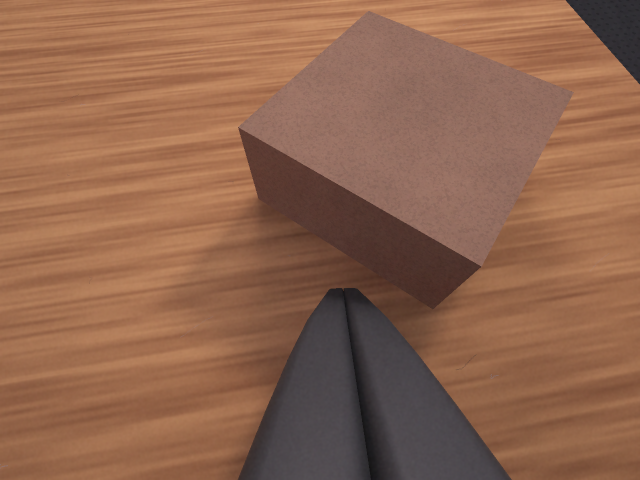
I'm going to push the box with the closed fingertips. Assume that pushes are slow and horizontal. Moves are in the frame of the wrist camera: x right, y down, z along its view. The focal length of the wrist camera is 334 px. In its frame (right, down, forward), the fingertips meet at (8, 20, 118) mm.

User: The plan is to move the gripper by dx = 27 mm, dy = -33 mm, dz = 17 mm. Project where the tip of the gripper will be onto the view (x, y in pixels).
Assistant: (407, 207)

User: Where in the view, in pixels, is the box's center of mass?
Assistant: (398, 151)

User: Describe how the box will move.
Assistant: It slides, and turns counterclockwise by about 15° (seen from above).

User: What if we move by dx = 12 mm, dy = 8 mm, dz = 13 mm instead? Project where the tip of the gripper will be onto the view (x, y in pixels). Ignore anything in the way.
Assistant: (371, 310)
